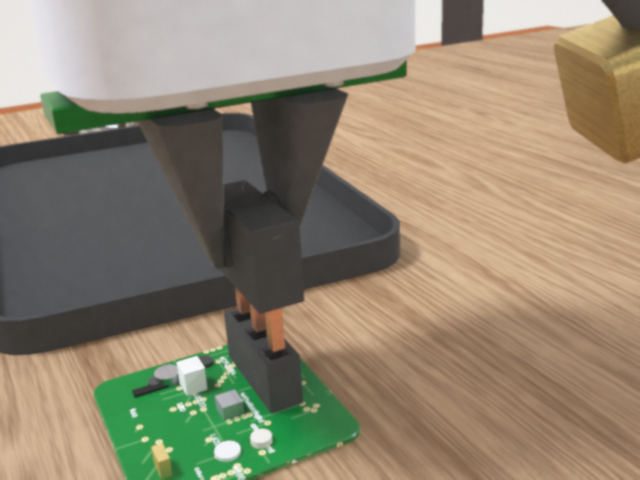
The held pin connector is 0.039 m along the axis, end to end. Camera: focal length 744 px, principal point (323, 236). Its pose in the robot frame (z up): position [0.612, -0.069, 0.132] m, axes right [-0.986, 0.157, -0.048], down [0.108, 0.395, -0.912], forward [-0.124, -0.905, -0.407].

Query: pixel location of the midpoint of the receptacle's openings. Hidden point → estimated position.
(259, 332)
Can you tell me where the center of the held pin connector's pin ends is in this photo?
(260, 327)
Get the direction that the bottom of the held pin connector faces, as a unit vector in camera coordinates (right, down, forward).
[0.05, 0.91, 0.41]
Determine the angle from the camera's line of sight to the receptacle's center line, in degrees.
59°
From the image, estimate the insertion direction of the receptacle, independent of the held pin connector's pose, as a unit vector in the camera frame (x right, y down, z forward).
[0.05, 0.91, 0.41]
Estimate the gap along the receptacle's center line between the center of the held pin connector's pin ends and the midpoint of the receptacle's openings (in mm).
2.0 mm
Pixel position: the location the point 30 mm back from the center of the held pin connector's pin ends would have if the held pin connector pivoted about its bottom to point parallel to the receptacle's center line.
(251, 233)
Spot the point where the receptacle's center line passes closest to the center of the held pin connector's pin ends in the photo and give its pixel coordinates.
(259, 326)
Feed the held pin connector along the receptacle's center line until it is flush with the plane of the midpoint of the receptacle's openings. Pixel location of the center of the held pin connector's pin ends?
(260, 333)
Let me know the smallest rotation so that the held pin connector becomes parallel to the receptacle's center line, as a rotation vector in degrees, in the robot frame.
[0, 0, 0]
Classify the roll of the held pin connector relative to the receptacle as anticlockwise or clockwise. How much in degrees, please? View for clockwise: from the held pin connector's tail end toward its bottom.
0°
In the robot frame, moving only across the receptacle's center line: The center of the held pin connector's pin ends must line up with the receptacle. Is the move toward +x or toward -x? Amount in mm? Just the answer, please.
+x, 0.3 mm
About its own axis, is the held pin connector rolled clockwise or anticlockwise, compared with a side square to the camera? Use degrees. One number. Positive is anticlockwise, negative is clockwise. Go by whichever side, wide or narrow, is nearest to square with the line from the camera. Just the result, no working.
20
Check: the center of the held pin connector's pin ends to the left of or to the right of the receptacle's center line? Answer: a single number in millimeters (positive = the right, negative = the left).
0.3
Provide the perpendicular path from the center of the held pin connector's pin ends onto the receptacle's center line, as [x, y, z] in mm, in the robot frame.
[0.3, -0.9, 0.0]
